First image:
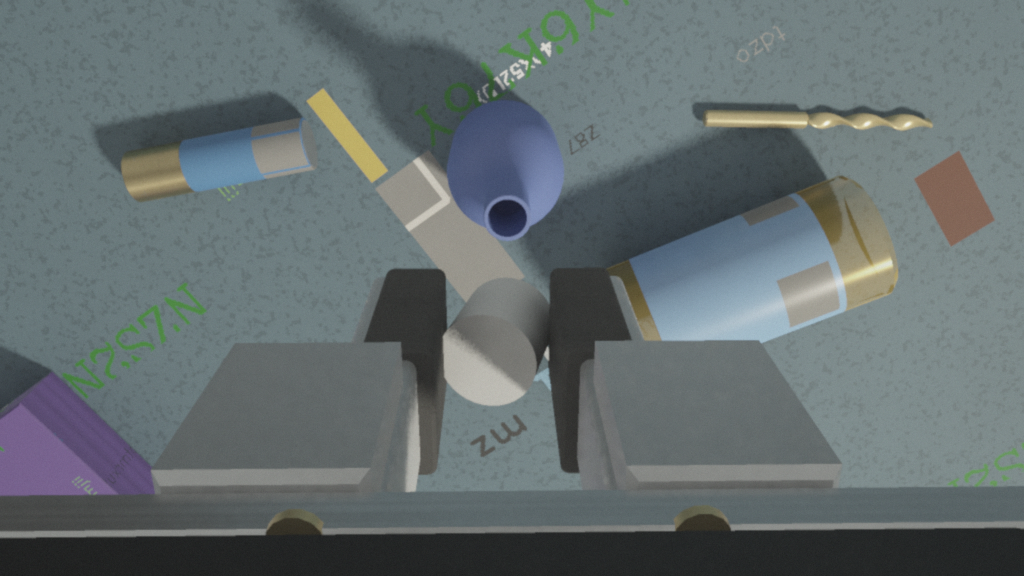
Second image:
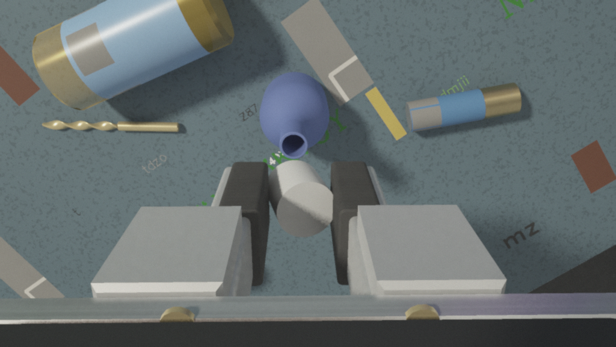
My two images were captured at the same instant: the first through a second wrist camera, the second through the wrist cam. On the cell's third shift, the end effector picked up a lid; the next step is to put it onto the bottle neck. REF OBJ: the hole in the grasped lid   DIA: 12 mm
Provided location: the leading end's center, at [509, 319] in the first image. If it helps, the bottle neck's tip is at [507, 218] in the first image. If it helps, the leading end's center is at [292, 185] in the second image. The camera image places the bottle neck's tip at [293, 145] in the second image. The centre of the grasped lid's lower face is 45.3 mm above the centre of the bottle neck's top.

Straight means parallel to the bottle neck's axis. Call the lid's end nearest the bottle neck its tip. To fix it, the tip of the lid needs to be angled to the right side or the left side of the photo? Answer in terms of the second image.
It needs to be angled to the right side.

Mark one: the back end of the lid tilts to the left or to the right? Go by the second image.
right

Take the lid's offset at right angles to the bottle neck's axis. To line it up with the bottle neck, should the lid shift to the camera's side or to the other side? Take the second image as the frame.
the other side

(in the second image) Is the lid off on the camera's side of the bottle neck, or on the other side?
the camera's side
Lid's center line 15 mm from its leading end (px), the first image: [488, 358]
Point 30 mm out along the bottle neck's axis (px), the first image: [509, 266]
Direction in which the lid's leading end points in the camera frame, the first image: [0.21, -0.36, 0.91]
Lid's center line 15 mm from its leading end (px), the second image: [305, 208]
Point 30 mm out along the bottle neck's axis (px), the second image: [292, 177]
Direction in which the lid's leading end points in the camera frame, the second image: [-0.25, -0.36, 0.90]
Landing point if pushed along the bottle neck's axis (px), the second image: [293, 135]
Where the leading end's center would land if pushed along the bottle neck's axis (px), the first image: [506, 234]

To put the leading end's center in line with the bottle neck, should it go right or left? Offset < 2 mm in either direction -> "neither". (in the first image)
neither
